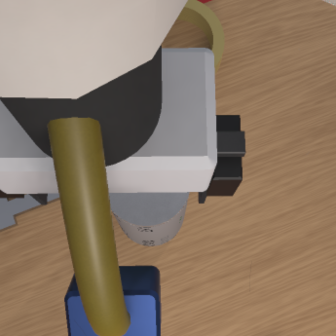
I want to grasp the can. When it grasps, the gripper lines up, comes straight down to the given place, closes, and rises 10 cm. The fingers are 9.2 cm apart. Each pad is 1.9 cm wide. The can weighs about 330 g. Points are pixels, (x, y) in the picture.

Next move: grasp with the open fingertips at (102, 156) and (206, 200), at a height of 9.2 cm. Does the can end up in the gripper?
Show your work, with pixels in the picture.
Way in: clear.
The fingers overlap it by 3.0 cm from their tips.
Width at the pads: 6.5 cm
Once gripped, the pads press on it about 5° from head-on.
Weight: about 330 g
Center of mass: (149, 200), 1.3 cm horizontally from the middle of where it's gripped
The pads can hold that.
Answer: Yes
